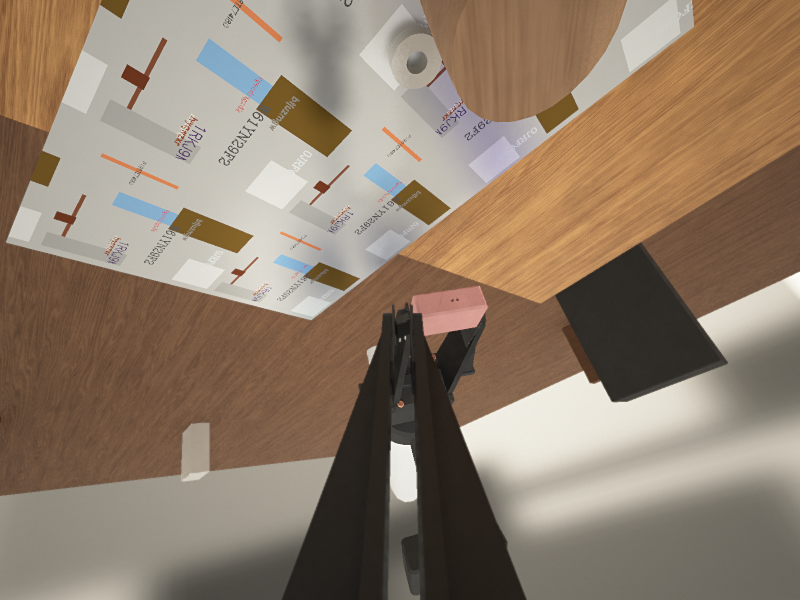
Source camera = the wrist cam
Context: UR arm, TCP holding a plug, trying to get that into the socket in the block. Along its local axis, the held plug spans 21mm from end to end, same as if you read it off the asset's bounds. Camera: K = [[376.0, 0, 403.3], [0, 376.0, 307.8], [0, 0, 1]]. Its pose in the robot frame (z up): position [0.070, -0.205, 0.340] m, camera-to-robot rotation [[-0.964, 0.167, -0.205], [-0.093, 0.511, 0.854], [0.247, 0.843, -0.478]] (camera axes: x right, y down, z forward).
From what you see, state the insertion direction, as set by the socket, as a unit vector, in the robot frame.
[0.00, 1.00, -0.02]
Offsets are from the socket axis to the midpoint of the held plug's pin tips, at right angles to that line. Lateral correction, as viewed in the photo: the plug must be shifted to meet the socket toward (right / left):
Right
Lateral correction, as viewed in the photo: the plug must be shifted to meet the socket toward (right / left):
Right
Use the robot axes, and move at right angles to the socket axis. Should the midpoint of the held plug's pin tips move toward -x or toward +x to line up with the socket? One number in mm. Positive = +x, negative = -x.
-31
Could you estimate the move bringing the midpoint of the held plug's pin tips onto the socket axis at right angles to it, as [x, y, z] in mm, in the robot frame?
[-30.8, -0.3, -16.3]
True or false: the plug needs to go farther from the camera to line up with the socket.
True
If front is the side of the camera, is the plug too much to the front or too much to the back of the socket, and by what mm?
Too much to the front, 30 mm.
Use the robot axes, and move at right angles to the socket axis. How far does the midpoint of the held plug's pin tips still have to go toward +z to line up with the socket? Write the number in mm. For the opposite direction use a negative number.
-16
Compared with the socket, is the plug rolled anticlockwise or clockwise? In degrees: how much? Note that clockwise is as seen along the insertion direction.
Unclear from this view: probably between 2.0 degrees anticlockwise and 41.0 degrees anticlockwise. A closer look or another angle would help.
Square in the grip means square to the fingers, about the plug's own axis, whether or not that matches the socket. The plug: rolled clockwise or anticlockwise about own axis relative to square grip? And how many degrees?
Can't tell exactly from this view: somewhere between 9.0 degrees anticlockwise and 47.0 degrees anticlockwise. A closer look or another angle would help.
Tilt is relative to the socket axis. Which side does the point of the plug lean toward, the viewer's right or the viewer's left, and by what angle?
The viewer's right, 4.9°
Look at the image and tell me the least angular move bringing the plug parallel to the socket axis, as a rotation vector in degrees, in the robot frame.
[0, 0, -6]
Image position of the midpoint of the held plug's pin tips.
(402, 339)
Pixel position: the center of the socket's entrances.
(454, 299)
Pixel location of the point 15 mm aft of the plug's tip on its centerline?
(402, 324)
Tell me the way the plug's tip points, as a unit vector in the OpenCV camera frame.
[0.00, 0.48, 0.88]
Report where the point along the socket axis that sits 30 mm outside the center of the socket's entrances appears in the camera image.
(470, 263)
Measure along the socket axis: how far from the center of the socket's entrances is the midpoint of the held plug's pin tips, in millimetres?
2 mm
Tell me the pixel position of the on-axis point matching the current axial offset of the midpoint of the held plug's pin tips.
(455, 297)
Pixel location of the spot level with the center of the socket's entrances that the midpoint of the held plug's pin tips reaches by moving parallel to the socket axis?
(402, 341)
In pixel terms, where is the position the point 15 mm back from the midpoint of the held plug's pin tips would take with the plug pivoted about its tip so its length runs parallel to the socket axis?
(405, 324)
